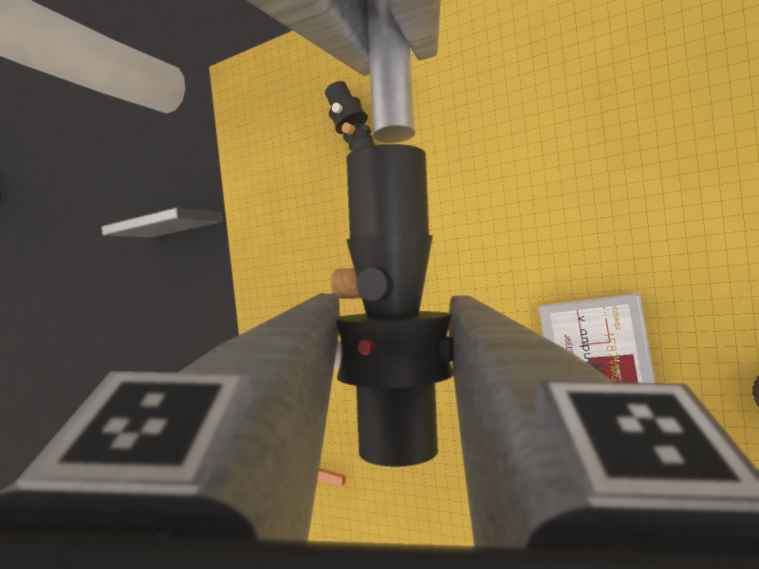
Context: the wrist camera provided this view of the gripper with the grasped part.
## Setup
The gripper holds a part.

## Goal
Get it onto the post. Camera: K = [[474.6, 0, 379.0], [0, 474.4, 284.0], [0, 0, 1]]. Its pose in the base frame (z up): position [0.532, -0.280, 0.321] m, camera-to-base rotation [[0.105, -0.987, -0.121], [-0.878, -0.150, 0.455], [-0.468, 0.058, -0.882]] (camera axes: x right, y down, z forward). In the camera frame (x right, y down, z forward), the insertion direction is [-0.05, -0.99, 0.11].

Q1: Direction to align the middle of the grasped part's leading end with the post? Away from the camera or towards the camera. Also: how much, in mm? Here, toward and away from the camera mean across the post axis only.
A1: 1 mm towards

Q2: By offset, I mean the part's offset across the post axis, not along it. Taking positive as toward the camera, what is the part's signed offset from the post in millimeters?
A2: -1 mm

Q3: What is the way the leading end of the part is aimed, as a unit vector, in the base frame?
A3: [0.98, 0.18, -0.03]

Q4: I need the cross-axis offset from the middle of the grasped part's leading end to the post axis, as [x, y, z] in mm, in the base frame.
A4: [0.6, -2.3, 0.3]

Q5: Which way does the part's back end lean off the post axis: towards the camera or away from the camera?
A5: Away

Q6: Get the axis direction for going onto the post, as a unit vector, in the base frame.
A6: [0.96, 0.24, -0.13]

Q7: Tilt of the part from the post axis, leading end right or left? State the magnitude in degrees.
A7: 1° right

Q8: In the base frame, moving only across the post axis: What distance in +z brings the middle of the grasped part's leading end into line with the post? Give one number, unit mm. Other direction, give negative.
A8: 0

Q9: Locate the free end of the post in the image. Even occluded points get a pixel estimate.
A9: [394, 134]

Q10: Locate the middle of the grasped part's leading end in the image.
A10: [386, 154]

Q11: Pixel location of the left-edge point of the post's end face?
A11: [373, 135]

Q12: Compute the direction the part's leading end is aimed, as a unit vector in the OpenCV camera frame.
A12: [-0.04, -1.00, -0.01]

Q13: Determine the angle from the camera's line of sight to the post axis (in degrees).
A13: 67

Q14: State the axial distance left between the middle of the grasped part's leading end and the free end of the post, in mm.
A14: 4

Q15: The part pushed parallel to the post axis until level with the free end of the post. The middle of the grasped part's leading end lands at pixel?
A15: [385, 137]

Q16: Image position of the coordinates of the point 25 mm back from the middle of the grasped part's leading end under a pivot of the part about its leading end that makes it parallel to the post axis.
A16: [391, 266]

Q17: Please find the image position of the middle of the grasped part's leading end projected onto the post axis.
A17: [395, 152]
